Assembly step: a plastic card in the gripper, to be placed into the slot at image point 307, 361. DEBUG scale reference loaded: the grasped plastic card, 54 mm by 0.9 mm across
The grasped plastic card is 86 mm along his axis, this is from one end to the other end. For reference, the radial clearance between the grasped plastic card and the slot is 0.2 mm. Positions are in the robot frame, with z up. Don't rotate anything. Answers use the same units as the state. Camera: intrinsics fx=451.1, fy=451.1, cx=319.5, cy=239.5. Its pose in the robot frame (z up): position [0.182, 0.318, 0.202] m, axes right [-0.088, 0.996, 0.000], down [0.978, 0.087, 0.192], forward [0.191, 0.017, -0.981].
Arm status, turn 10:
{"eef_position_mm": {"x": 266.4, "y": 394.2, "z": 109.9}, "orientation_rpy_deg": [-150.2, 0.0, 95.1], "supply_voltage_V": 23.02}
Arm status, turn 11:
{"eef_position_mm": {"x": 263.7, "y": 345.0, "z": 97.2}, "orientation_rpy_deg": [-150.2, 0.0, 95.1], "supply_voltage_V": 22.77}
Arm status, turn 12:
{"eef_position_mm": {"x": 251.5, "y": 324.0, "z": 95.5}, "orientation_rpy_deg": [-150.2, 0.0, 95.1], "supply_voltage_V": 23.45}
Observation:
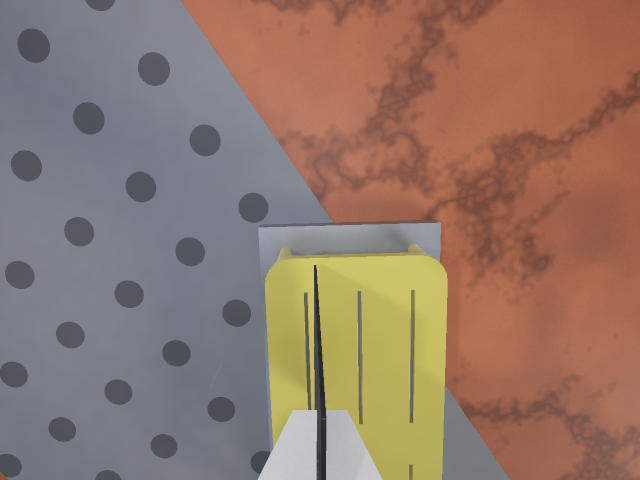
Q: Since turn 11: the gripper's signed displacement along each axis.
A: {"x": -12.2, "y": -21.0, "z": -1.7}
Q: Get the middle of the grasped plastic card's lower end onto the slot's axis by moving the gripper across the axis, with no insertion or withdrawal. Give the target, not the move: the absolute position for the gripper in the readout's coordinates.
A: {"x": 263.8, "y": 322.2, "z": 95.5}
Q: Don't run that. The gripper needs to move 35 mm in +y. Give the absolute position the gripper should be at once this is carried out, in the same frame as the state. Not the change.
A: {"x": 251.5, "y": 359.0, "z": 95.5}
